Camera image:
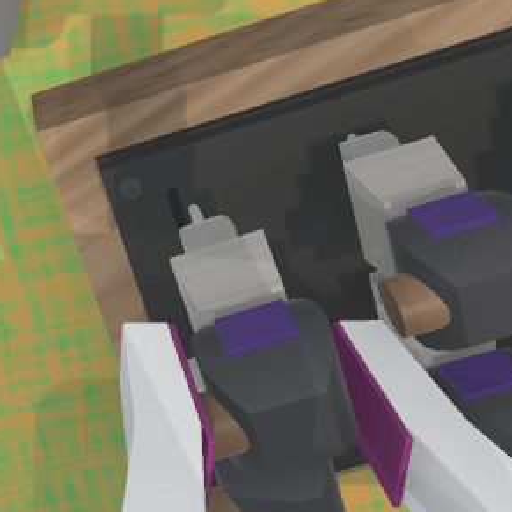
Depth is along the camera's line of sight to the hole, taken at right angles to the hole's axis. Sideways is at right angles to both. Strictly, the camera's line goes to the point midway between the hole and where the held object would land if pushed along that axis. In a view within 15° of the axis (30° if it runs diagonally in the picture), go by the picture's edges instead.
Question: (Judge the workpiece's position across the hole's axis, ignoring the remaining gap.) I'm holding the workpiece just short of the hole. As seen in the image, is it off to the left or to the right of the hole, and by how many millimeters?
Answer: To the right, 3 mm
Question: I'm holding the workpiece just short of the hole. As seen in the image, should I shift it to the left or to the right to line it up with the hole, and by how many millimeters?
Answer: To the left, 3 mm
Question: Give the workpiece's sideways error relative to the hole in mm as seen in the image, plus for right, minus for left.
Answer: +3 mm
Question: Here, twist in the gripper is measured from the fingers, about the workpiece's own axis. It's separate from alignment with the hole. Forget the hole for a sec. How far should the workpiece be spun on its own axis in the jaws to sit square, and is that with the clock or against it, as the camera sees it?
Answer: 19.9 degrees with the clock
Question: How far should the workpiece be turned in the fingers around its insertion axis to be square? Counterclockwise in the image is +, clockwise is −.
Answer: -19.9°
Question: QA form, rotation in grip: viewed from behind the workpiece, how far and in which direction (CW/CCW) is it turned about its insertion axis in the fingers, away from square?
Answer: 19.9° CCW
